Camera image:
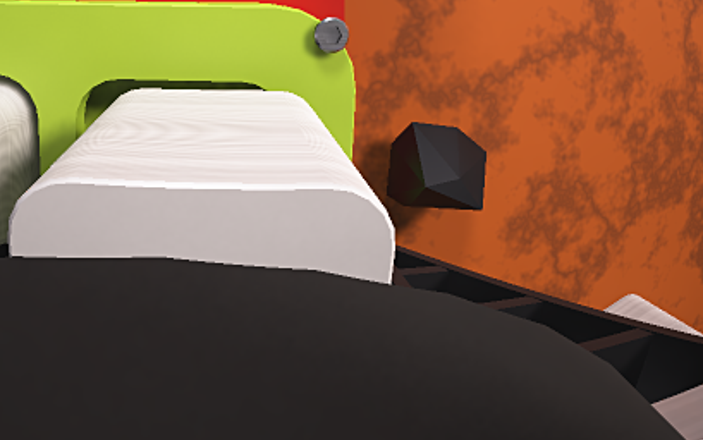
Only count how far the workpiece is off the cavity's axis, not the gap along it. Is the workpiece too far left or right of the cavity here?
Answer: right

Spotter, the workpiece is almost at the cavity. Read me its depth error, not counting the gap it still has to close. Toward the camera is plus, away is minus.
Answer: +3.7 mm

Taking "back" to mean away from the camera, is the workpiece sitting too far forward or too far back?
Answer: too far forward
